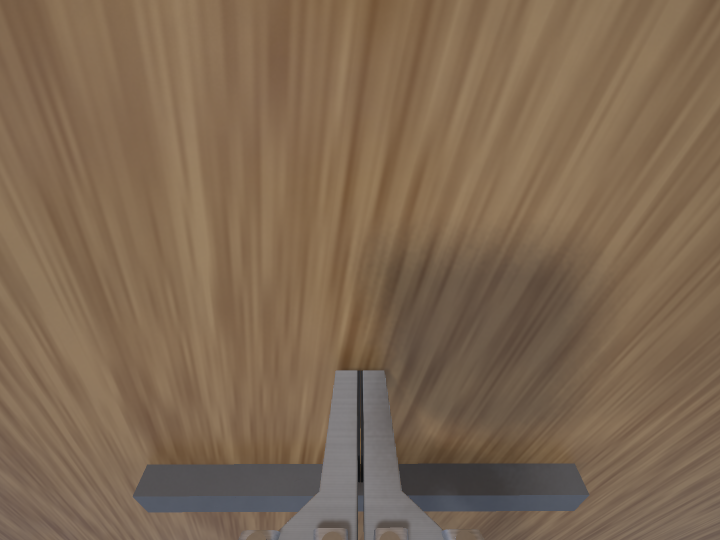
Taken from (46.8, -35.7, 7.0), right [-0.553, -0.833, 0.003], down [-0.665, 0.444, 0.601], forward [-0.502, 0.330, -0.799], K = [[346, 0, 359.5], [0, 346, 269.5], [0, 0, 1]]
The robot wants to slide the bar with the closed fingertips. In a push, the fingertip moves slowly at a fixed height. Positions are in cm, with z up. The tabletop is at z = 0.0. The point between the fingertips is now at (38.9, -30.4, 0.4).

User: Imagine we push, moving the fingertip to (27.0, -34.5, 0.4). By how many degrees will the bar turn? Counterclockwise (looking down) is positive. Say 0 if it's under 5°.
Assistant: -9

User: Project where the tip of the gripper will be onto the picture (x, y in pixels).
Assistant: (581, 487)

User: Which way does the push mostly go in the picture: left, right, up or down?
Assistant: right

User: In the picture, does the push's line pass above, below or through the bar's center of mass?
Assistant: Above it

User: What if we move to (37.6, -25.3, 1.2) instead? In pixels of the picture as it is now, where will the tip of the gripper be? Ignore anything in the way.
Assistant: (261, 467)
